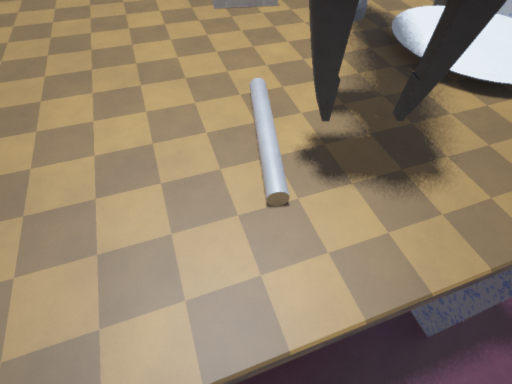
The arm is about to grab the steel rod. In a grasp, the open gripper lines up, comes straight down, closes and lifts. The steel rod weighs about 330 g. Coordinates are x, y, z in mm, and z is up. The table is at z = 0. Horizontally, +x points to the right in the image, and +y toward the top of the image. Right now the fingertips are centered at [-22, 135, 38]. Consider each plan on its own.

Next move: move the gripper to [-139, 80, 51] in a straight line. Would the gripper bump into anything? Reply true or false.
false

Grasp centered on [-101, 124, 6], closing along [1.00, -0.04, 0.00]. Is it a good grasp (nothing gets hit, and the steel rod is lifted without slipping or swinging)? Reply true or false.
true

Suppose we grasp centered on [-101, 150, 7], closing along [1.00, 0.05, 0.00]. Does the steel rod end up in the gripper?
Yes

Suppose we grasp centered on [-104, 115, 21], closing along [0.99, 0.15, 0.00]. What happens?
The fingers miss it, and close on air.

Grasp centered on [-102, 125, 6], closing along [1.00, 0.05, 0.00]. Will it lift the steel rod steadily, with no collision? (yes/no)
yes

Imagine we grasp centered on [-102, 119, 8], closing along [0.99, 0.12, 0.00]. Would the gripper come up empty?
No

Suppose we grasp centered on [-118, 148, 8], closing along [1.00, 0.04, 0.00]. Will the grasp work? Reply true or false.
true

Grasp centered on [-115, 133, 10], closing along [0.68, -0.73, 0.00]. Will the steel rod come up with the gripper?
No.

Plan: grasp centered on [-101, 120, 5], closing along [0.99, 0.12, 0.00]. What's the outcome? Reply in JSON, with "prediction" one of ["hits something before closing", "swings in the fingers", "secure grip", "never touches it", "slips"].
{"prediction": "secure grip"}

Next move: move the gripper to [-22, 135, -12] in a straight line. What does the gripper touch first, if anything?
The table

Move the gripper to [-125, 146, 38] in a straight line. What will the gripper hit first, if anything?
Nothing
